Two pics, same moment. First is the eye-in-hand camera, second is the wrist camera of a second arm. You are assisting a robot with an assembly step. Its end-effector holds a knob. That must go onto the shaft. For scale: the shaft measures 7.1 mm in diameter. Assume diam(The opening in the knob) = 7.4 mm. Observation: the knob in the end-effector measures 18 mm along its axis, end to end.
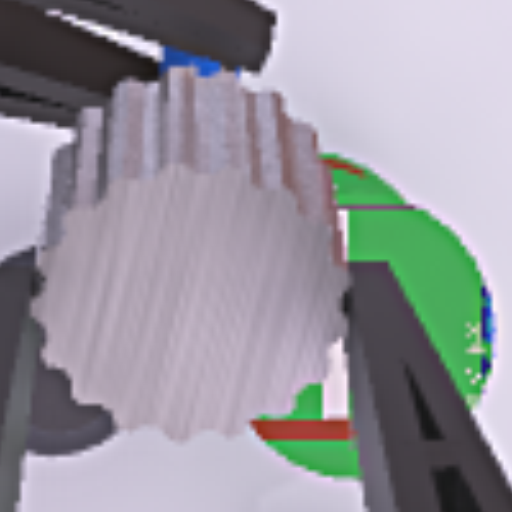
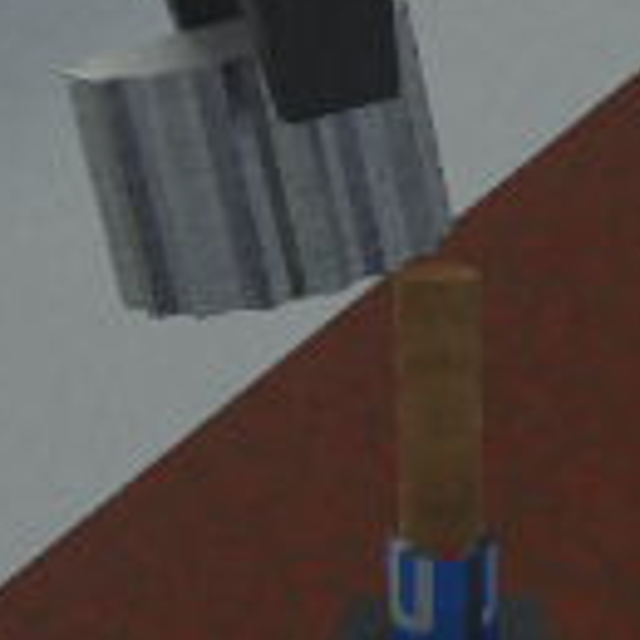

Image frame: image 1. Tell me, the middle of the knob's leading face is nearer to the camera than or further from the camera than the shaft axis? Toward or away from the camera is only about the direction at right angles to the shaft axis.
Nearer

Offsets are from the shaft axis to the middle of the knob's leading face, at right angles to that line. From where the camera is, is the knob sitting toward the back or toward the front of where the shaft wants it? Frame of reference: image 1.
front

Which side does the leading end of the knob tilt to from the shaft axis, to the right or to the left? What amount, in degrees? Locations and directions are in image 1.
1 deg left

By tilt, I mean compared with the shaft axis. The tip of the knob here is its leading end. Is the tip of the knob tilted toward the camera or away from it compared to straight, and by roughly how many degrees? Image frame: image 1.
Away from the camera, 11°

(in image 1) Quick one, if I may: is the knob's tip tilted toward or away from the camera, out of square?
Away
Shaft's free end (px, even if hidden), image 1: [197, 279]
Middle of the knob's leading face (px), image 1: [190, 197]
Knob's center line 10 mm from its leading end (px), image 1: [190, 254]
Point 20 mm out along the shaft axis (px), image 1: [195, 438]
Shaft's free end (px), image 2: [436, 273]
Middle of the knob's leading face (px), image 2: [287, 257]
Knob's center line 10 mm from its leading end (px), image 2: [260, 136]
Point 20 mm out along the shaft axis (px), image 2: [432, 32]
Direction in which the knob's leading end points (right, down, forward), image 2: [0.20, 0.96, 0.20]
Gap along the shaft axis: 2.7 mm
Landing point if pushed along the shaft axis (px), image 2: [288, 290]
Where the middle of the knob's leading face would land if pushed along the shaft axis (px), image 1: [190, 179]

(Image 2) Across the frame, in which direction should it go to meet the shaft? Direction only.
right

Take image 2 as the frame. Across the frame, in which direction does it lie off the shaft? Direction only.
left
